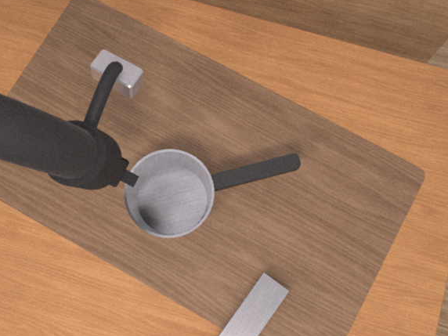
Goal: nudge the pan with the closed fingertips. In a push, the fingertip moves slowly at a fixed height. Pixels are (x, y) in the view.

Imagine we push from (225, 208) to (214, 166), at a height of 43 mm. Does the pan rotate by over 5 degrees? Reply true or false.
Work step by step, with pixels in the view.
In the view, it goes mostly up.
The center of mass is at (177, 195).
The push's line passes right of the center of mass.
Pushing up, right of the center of mass, turns it counterclockwise.
Answer: true
